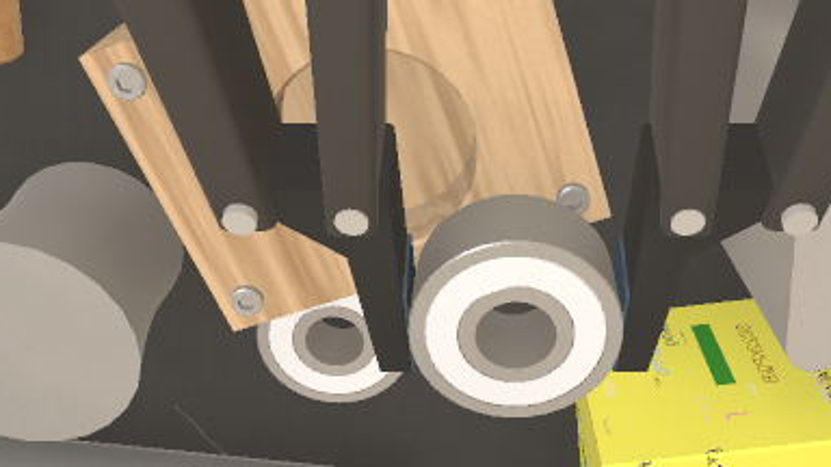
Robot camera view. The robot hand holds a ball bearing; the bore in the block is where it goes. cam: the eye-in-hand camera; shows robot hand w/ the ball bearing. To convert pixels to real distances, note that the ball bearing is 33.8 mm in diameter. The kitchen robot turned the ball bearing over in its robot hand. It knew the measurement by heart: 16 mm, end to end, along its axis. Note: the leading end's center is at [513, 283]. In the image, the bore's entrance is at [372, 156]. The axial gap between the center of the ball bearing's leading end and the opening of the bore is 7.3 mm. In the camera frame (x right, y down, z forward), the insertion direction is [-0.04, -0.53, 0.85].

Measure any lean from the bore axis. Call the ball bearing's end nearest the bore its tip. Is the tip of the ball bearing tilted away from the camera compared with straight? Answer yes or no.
no

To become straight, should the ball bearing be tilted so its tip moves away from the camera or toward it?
It should be tilted so its tip moves away from the camera.

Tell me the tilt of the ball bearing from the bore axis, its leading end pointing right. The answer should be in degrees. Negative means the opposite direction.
2.4

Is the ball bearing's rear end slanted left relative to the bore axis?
Yes

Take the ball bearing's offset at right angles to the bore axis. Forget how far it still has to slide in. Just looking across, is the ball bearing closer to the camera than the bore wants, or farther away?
farther away

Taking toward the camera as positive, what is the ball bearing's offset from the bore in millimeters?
-20 mm

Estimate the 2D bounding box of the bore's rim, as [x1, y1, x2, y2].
[267, 50, 476, 249]

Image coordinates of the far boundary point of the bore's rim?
[376, 249]

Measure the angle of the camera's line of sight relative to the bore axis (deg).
21.7°

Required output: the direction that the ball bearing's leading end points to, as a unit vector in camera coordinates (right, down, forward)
[0.00, -0.56, 0.83]

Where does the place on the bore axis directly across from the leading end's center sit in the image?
[369, 173]

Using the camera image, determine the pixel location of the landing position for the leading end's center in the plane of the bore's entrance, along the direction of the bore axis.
[511, 263]
